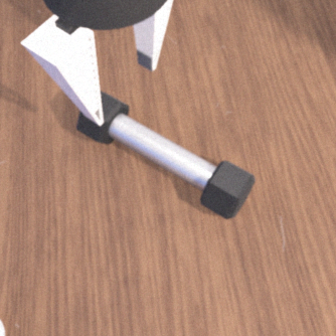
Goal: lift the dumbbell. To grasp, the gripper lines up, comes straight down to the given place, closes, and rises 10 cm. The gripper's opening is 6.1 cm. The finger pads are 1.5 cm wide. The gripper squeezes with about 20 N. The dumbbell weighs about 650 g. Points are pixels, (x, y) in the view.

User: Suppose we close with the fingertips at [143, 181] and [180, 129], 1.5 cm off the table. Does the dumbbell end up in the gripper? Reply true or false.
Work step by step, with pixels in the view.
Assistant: Way in: clear.
The fingers overlap it by 1.8 cm from their tips.
Width at the pads: 2.3 cm
Once gripped, the pads press on it head-on.
Weight: about 650 g
Center of mass: [162, 151], 0.1 cm horizontally from the middle of where it's gripped
The pads can hold that.
Answer: true
